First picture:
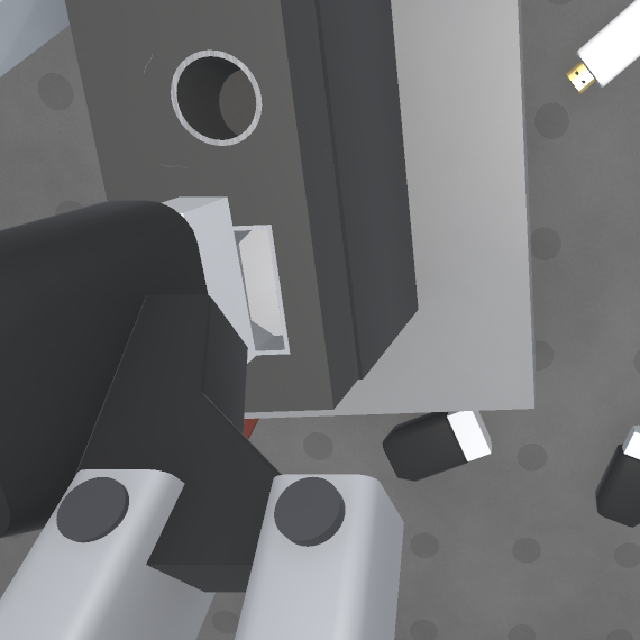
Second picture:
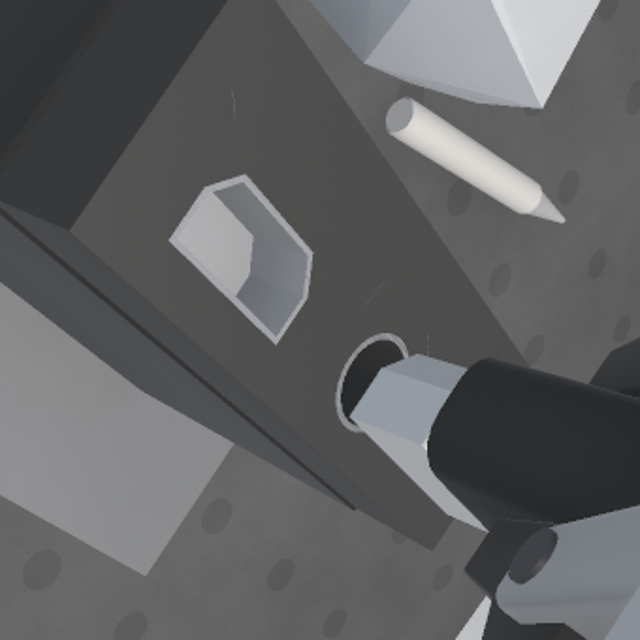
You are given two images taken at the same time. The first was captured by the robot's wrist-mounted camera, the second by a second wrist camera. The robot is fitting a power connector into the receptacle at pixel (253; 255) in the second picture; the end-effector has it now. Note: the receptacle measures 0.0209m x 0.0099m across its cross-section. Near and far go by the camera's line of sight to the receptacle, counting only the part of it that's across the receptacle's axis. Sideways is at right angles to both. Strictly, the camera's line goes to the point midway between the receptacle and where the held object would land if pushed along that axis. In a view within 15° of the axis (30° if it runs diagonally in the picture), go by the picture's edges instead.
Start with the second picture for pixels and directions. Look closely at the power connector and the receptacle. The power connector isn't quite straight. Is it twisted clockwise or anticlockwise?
clockwise
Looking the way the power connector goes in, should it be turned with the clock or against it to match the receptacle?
Against it
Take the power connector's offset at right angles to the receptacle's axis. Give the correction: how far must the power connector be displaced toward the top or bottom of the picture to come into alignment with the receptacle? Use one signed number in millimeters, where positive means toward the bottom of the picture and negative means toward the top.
-10.0 mm
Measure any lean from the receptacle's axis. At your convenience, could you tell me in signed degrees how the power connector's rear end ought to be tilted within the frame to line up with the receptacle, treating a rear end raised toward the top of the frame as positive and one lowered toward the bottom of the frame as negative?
-4°
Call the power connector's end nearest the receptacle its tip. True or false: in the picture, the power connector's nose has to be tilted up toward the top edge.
True
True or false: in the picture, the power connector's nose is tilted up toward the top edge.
False
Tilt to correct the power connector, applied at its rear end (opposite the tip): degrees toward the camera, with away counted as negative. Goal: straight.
-6°
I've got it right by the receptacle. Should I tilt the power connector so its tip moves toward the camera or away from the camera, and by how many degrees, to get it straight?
Tip toward the camera, 6°
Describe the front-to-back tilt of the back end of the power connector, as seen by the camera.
Leaning toward the camera
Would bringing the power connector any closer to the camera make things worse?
No
